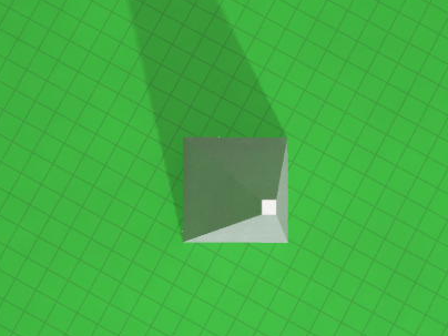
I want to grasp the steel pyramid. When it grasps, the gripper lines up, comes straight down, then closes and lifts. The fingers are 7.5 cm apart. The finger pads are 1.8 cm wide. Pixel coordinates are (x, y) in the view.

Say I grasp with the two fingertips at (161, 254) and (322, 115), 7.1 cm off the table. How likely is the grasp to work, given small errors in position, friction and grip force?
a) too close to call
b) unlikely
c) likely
a
